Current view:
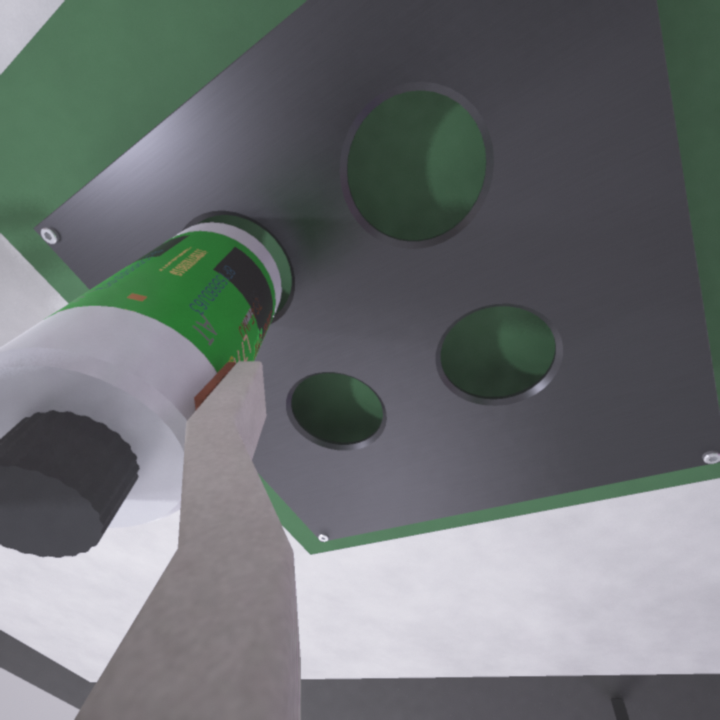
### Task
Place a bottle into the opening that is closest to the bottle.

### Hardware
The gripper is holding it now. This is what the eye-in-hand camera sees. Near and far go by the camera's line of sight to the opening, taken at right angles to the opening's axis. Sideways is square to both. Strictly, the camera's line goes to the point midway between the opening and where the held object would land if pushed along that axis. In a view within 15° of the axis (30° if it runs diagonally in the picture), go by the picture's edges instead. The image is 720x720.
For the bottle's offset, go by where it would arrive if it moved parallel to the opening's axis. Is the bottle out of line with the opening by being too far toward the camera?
Yes
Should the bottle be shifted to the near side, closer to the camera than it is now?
No
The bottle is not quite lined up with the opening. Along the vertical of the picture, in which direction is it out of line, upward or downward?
Upward
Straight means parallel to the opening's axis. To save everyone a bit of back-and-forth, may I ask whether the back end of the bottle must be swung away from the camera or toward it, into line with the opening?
Away
